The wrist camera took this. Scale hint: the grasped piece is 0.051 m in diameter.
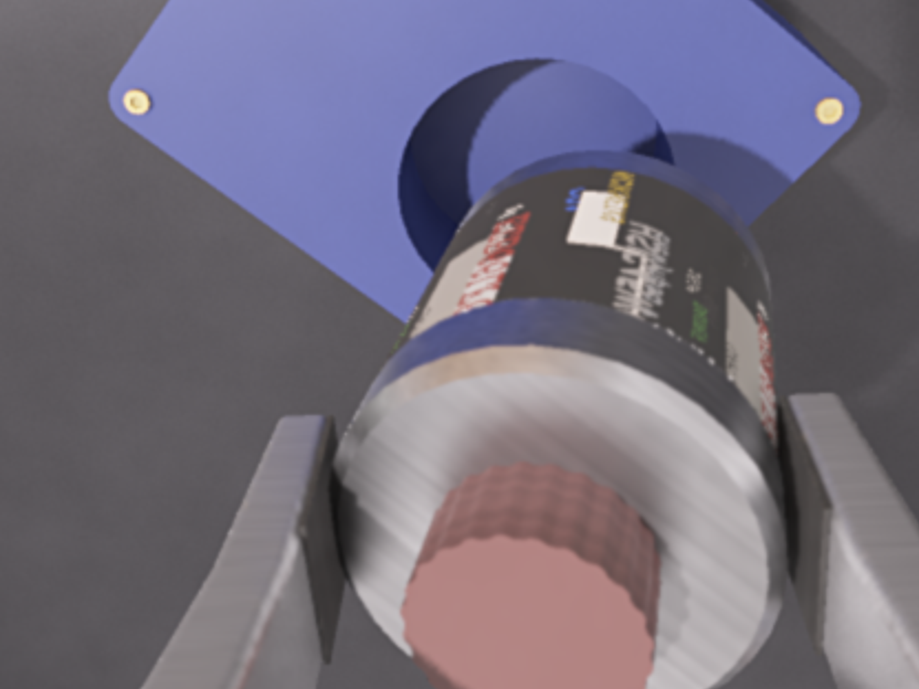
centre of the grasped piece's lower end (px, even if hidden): (604, 295)
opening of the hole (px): (535, 192)
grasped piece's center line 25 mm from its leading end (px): (585, 377)
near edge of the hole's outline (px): (519, 59)
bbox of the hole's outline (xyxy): [397, 58, 675, 314]
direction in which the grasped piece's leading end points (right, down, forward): [0.25, -0.39, 0.88]
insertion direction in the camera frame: [0.07, -0.41, 0.91]
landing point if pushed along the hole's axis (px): (589, 208)
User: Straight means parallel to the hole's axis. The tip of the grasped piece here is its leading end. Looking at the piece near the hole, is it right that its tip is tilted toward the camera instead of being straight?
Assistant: No
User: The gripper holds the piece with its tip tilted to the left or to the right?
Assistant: The tip is tilted to the right.
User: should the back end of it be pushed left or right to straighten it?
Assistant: right
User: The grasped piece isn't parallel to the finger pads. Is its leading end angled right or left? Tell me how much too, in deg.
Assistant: 10° right
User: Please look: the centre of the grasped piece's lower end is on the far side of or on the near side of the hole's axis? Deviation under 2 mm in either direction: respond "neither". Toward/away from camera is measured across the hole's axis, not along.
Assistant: far side
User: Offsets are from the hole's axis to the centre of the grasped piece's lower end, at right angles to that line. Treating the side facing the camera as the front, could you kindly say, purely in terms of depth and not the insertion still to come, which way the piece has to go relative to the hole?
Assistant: Toward the front
